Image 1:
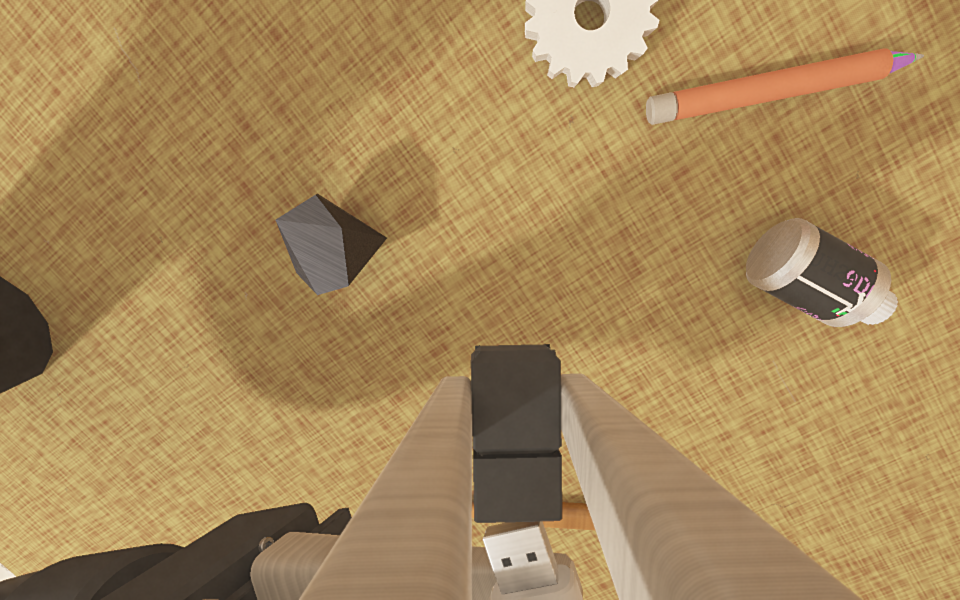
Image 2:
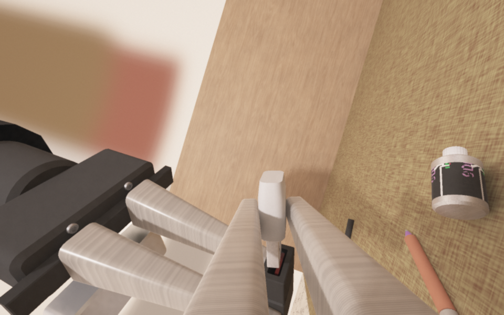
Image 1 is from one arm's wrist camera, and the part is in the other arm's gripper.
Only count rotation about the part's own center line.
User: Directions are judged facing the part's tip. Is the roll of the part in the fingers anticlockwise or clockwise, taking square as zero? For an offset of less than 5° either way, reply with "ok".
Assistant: Anticlockwise
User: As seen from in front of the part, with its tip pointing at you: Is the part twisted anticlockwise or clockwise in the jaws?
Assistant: Anticlockwise
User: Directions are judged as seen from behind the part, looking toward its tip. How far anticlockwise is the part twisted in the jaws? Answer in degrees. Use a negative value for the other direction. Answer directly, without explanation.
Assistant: -11
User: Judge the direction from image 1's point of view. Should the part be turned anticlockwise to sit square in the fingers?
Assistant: No
